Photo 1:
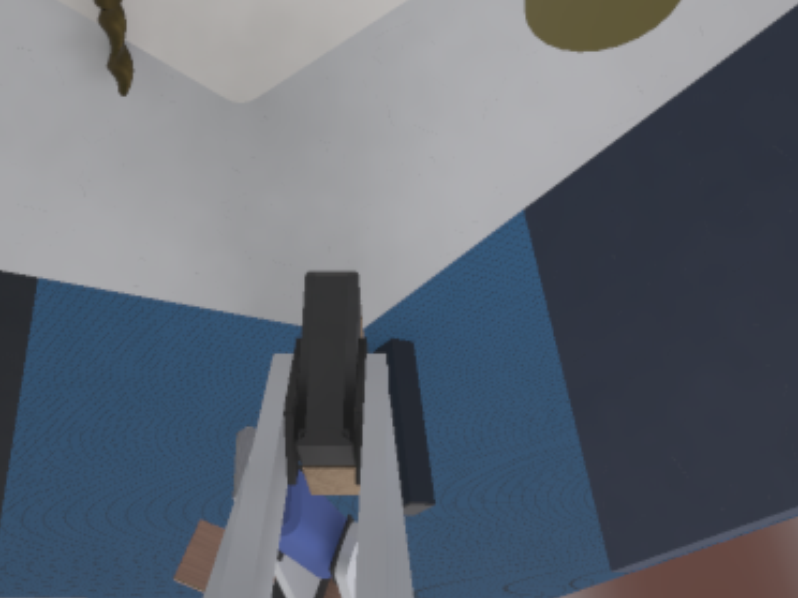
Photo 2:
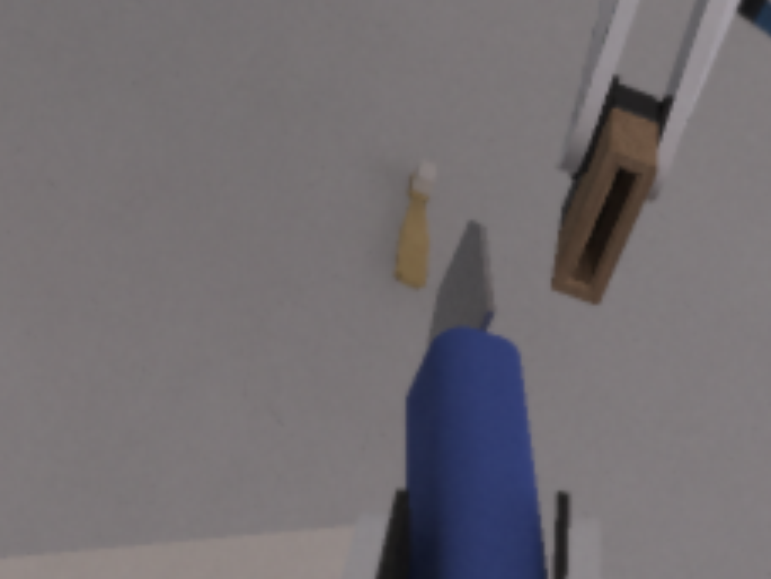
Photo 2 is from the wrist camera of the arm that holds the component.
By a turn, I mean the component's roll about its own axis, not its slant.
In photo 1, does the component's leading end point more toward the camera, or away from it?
Toward

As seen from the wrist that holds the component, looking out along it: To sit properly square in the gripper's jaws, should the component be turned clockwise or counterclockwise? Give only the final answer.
Counterclockwise
